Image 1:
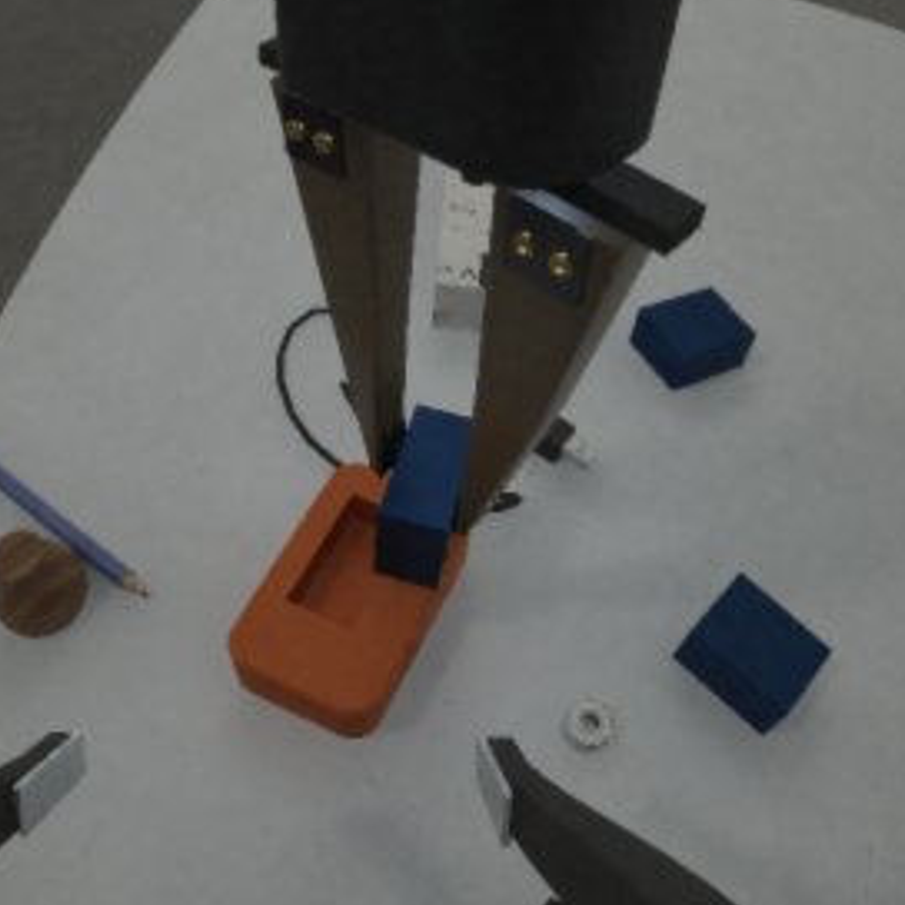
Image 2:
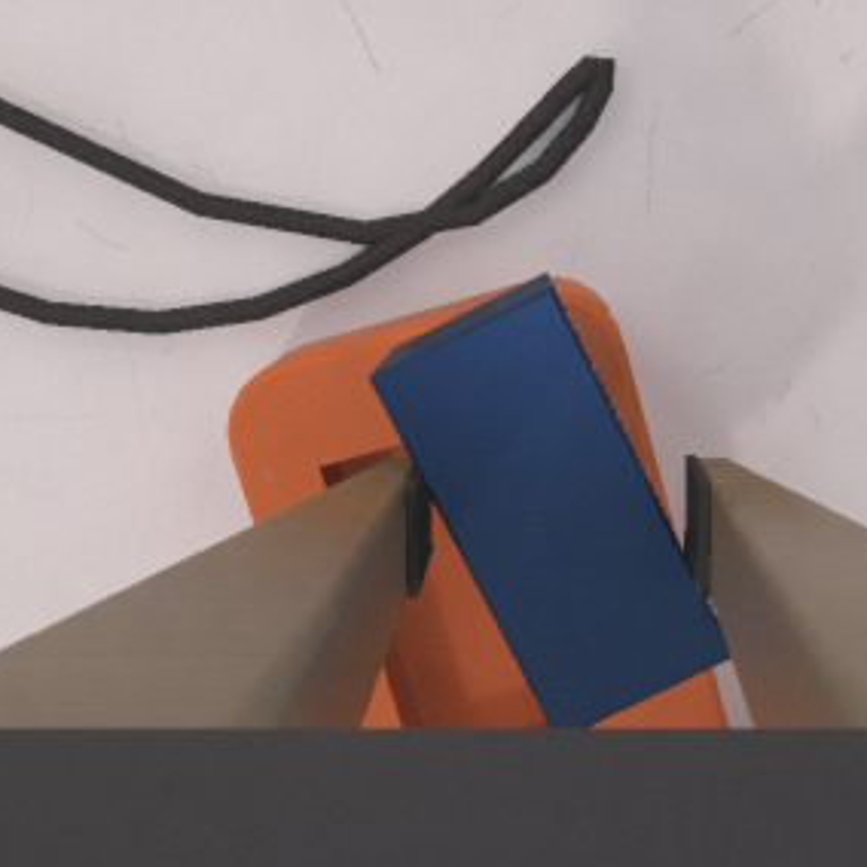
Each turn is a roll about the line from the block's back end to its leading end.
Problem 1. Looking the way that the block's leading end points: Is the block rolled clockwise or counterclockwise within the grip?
counterclockwise
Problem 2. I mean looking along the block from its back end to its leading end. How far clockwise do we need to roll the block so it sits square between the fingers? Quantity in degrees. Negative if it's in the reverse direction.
26
